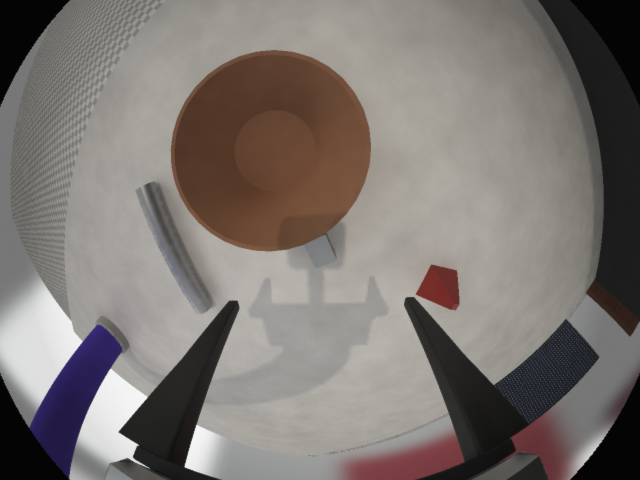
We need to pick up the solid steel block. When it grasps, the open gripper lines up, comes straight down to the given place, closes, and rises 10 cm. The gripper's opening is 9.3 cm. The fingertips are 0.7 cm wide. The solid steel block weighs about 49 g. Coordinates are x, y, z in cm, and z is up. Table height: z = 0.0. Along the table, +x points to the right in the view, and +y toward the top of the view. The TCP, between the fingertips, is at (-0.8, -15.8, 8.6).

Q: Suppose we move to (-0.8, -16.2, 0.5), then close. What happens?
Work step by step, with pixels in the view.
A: Open fingertips: (267, 249) and (372, 247)
Their height above the table: 0.5 cm
Way in: clear.
The fingers overlap it by 0.6 cm from their tips.
Width at the pads: 2.3 cm
Once gripped, the pads press on it about 20° from head-on.
Weight: about 49 g
Center of mass: (320, 249), 0.1 cm horizontally from the middle of where it's gripped
The pads can hold that.
Answer: It's held firmly, and lifts cleanly.

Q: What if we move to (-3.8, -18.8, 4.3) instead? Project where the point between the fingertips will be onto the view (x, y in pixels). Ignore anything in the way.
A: (282, 298)

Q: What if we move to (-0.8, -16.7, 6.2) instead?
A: (321, 292)

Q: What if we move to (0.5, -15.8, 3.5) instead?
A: (338, 260)

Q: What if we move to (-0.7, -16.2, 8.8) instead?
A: (324, 313)
